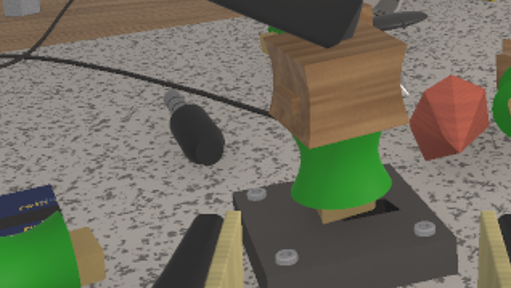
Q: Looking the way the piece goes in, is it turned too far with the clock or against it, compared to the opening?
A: Against it

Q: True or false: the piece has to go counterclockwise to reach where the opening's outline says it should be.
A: False.

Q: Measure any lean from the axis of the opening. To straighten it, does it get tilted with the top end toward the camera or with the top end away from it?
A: Top away

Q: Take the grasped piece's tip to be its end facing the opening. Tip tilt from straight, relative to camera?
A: 3° away from the camera.

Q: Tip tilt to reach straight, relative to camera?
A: 3° toward the camera.

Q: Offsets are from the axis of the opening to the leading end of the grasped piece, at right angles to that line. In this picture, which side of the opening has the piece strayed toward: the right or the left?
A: It has strayed toward the left.

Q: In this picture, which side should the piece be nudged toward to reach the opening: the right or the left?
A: It should be nudged toward the right.

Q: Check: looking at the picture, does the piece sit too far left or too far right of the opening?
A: Too far left
